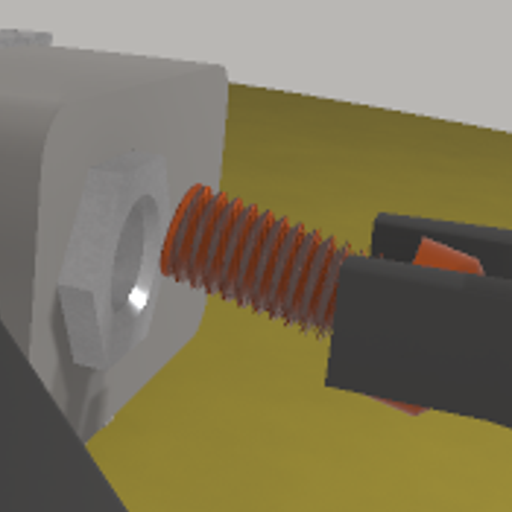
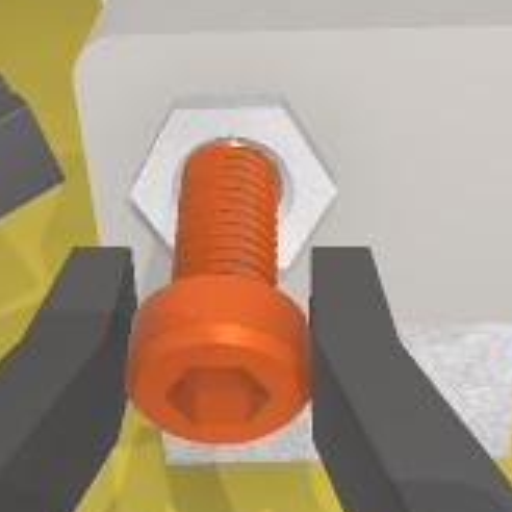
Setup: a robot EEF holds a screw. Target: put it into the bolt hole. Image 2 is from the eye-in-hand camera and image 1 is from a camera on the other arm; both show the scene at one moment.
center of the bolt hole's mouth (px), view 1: [136, 261]
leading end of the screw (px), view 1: [179, 228]
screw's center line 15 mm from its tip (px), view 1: [269, 264]
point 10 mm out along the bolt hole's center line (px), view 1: [197, 272]
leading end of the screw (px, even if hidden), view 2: [229, 177]
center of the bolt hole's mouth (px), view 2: [233, 193]
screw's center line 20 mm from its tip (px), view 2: [225, 262]
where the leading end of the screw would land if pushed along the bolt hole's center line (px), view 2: [231, 159]
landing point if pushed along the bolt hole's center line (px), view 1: [140, 221]

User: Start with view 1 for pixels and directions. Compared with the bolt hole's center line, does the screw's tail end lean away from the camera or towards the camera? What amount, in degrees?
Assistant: 3.7 deg away

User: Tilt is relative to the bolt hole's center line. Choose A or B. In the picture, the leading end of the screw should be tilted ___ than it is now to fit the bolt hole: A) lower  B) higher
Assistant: A

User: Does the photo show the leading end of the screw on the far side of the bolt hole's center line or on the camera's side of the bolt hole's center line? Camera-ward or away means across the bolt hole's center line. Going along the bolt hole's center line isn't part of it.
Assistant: camera's side

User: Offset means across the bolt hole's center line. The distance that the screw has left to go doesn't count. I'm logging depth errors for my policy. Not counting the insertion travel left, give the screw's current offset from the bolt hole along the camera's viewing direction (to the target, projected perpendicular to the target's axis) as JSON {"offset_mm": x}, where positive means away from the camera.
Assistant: {"offset_mm": -1.8}

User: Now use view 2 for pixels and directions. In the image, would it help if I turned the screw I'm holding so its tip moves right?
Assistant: Yes

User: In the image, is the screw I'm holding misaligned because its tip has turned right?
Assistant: No
